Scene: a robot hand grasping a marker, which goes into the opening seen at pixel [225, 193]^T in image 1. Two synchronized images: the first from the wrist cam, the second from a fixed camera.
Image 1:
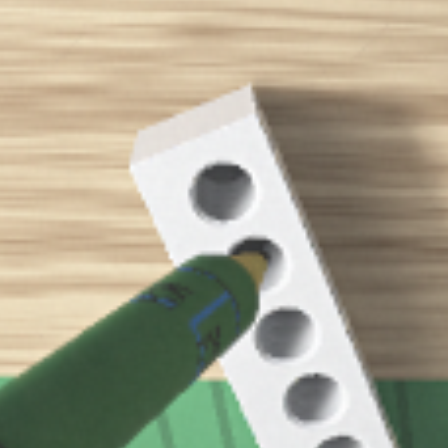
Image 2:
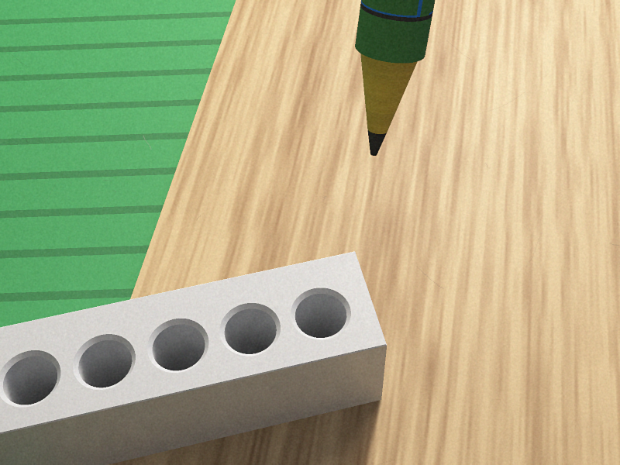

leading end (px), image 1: (266, 255)
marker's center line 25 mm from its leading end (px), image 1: (218, 295)
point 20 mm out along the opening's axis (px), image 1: (226, 216)
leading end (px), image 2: (373, 154)
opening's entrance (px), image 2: (320, 313)
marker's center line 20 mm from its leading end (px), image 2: (385, 76)
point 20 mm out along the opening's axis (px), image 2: (319, 279)
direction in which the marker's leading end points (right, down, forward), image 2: [-0.10, 0.85, 0.52]
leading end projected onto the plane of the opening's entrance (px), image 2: (363, 335)
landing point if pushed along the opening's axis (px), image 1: (248, 141)

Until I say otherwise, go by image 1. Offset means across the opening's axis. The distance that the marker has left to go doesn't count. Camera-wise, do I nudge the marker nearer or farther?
farther

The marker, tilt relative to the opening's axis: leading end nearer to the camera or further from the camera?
further

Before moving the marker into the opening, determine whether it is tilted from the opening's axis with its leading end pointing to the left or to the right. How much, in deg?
right, 22°

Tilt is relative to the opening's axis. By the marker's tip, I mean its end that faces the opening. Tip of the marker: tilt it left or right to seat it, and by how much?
Left by 22°

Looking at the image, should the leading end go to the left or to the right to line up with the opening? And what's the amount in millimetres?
left, 8.0 mm

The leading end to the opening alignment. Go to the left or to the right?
left

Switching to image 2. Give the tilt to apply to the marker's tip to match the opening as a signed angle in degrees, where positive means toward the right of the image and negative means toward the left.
+6°

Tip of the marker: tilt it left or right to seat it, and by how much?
Right by 6°
